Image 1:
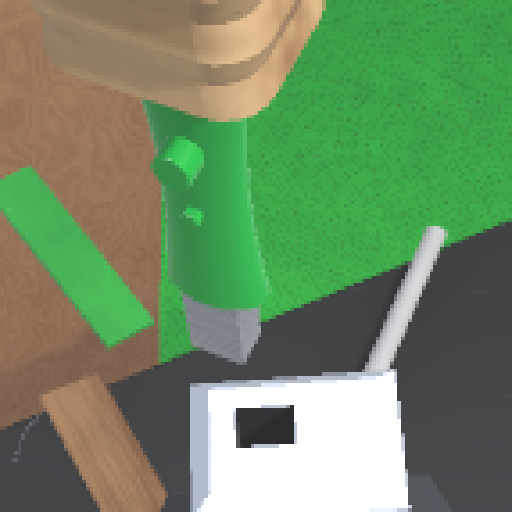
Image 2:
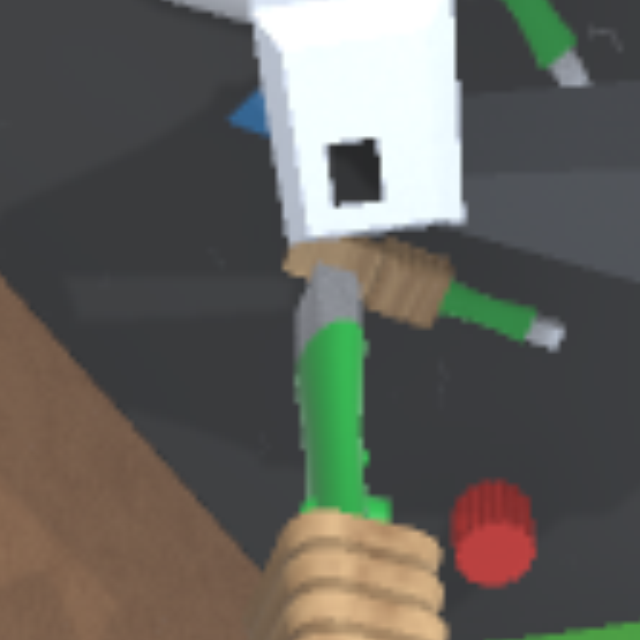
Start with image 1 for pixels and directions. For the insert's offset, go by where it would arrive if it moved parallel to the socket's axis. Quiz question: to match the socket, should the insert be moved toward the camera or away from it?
Toward it

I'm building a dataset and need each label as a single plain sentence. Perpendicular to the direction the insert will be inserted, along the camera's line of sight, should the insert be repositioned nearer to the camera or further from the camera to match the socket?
It should be repositioned nearer to the camera.

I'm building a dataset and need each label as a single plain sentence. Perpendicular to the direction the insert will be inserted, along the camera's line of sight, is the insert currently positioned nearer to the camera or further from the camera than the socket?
It is positioned further from the camera.

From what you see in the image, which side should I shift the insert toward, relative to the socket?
The right

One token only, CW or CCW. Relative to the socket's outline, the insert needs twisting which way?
CCW

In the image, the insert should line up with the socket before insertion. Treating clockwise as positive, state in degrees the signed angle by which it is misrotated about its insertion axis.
+28°

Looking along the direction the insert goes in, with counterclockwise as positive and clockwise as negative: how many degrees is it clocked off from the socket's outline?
-28°

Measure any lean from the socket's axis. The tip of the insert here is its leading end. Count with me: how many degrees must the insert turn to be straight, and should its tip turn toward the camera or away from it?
2 degrees, toward the camera.

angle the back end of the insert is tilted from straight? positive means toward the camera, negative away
+2°
